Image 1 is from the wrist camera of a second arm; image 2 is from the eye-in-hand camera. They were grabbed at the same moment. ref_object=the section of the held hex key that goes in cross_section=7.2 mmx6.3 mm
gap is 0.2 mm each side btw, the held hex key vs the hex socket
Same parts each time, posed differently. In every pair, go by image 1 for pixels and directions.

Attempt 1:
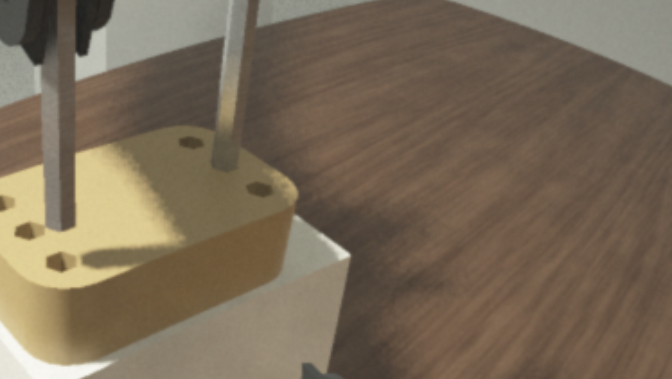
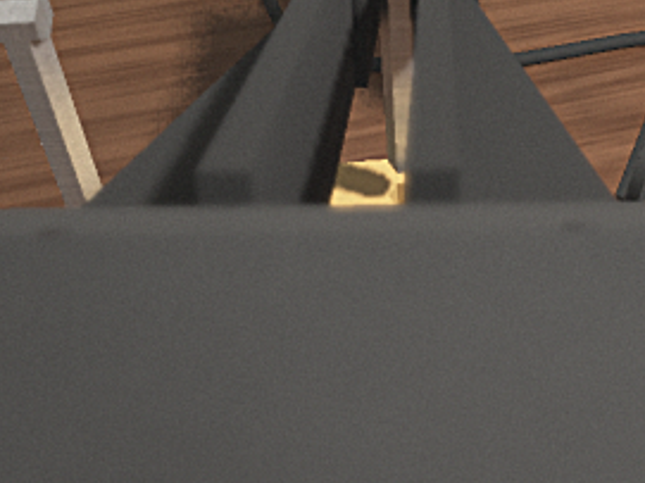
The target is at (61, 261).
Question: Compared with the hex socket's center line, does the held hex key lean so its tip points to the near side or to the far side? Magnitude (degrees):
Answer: 0°
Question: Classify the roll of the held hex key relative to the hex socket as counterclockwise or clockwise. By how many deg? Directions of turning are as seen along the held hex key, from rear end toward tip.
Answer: 0°
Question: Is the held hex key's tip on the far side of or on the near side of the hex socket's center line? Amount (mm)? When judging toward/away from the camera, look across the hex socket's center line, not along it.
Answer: 0 mm
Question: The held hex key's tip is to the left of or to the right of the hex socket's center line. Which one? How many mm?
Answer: 0 mm
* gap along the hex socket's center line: 10 mm

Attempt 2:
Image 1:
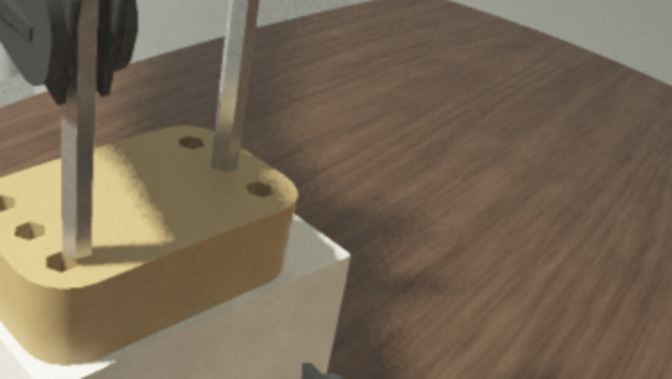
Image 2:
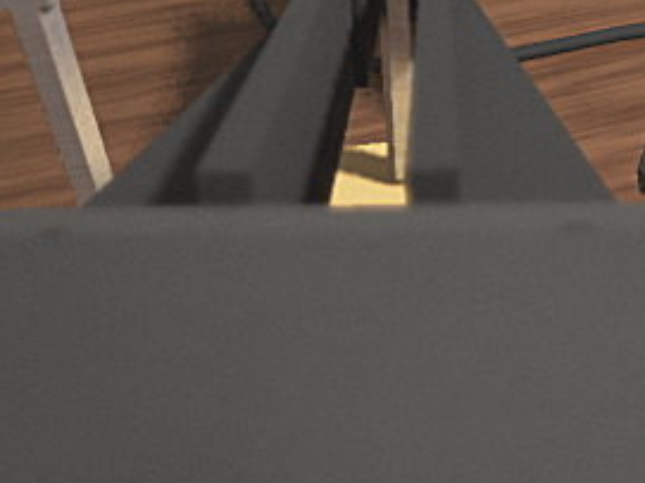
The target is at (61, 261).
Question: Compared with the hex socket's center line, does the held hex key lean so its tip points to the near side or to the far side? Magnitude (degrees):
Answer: far side, 1°
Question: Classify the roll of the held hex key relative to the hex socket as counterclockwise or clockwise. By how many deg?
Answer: clockwise, 7°
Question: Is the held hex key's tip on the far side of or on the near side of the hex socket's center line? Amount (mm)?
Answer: far side, 2 mm
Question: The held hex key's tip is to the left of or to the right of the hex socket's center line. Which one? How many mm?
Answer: right, 3 mm
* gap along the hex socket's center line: 2 mm

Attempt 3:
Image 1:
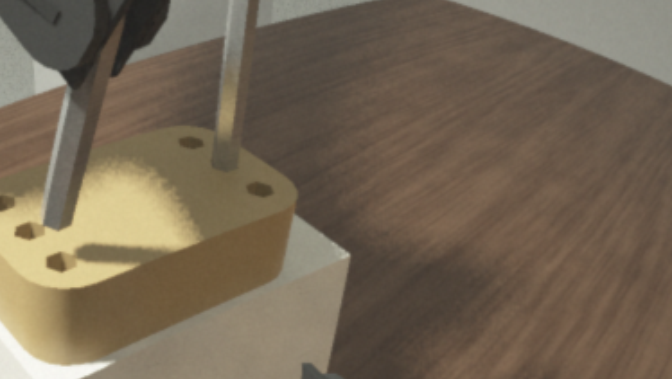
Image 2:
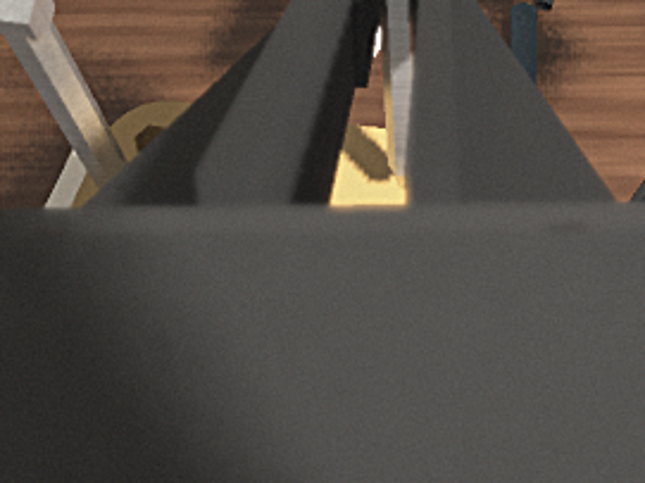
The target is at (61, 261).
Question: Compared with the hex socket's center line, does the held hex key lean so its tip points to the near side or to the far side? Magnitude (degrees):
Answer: far side, 11°
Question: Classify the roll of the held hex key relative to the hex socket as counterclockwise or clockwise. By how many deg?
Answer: counterclockwise, 8°
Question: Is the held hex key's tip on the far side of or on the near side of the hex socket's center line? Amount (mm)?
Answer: far side, 3 mm
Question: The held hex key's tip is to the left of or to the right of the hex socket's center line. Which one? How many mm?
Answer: left, 1 mm
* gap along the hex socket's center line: 9 mm

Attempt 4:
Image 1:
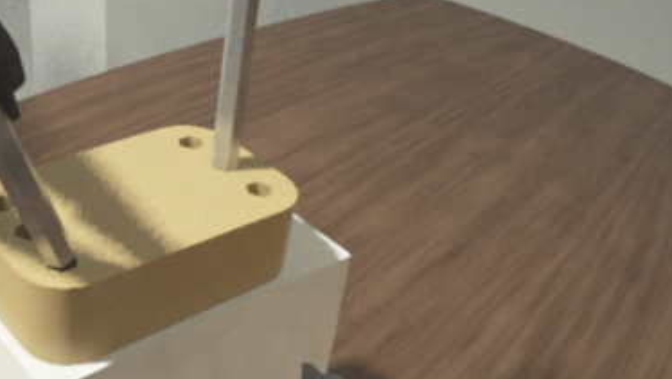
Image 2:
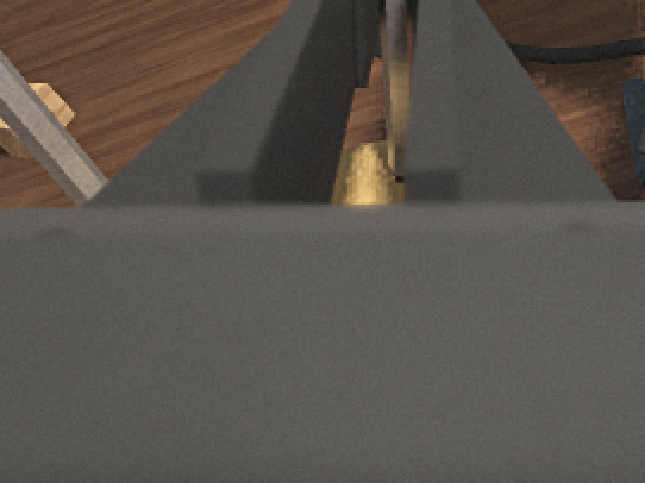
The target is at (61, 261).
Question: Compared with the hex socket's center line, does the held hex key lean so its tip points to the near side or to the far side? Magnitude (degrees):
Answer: far side, 12°
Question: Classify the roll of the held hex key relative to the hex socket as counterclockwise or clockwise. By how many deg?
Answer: counterclockwise, 3°
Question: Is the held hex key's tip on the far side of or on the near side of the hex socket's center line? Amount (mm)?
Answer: 0 mm
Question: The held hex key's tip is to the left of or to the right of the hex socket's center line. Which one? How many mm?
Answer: 0 mm
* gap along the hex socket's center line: 1 mm

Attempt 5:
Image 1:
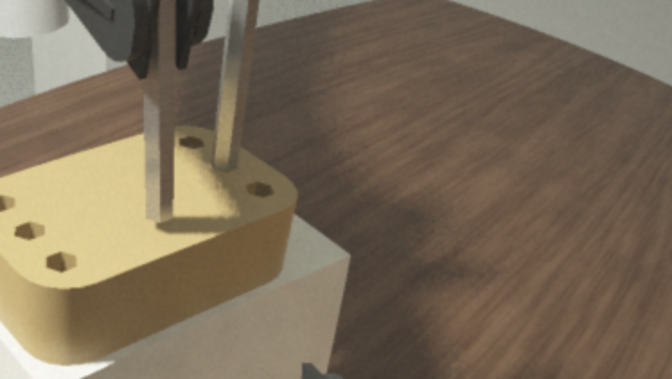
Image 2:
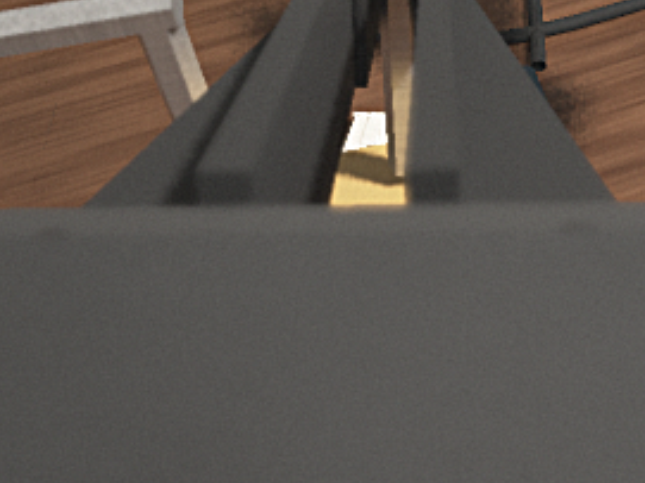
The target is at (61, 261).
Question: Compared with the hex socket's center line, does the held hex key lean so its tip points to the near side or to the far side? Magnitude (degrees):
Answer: far side, 4°
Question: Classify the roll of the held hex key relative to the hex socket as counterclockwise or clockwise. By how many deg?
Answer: clockwise, 6°
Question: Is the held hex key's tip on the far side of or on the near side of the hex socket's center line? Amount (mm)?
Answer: far side, 15 mm
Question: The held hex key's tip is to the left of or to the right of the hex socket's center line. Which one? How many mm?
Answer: right, 21 mm
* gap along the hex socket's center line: 3 mm
